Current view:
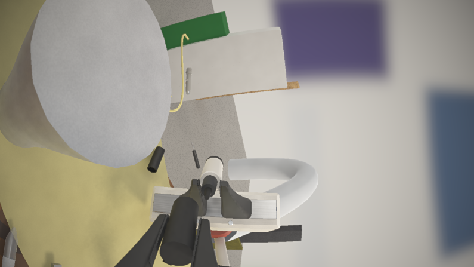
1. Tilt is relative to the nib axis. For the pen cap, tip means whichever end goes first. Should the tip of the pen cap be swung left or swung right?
It should be swung right.

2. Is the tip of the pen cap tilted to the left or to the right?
The tip is tilted to the left.

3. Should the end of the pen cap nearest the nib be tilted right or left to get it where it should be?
right

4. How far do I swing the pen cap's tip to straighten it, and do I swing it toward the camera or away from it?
3°, away from the camera

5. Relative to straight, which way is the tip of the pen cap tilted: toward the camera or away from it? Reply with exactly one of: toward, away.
toward

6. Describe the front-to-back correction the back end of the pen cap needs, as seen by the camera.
Leaning toward the camera

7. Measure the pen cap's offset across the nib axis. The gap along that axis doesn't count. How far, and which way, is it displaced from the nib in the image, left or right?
9.4 mm left

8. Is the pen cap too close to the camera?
No.

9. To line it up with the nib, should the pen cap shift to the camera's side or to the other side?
the camera's side
